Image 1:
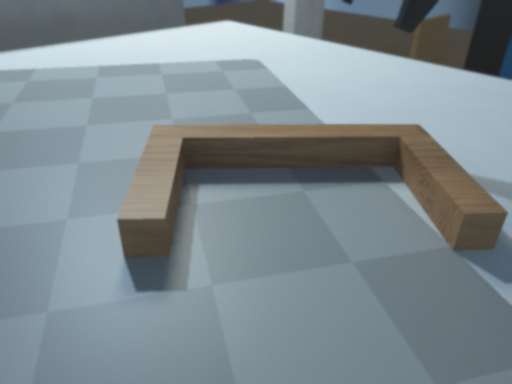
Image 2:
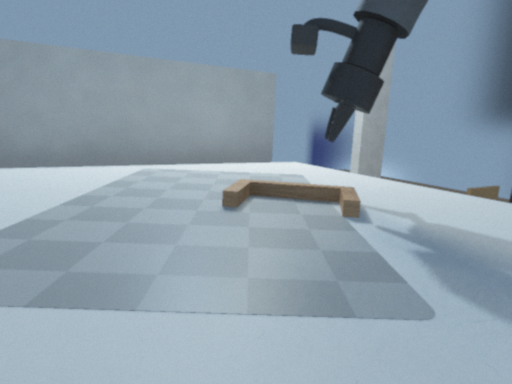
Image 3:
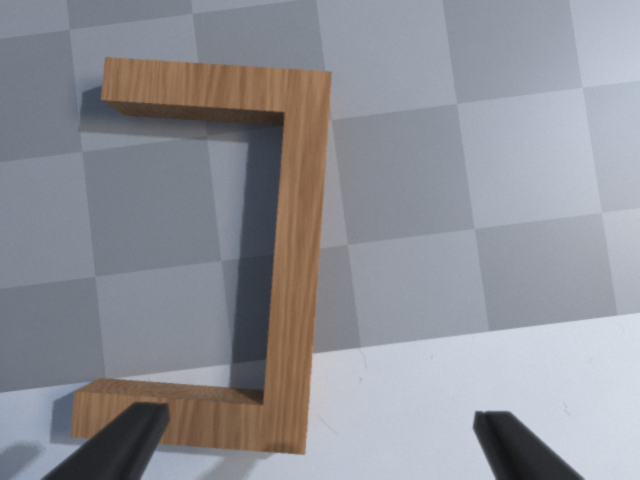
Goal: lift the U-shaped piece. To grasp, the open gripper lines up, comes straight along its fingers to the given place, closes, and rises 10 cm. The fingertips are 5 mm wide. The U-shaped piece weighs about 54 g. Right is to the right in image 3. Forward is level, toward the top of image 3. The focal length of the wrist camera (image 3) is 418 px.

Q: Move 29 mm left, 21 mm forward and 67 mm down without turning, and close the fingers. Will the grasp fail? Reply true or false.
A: false

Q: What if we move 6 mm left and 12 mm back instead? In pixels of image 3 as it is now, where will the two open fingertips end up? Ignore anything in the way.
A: (146, 461) and (450, 469)

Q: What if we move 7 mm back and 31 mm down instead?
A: (205, 396) and (438, 401)
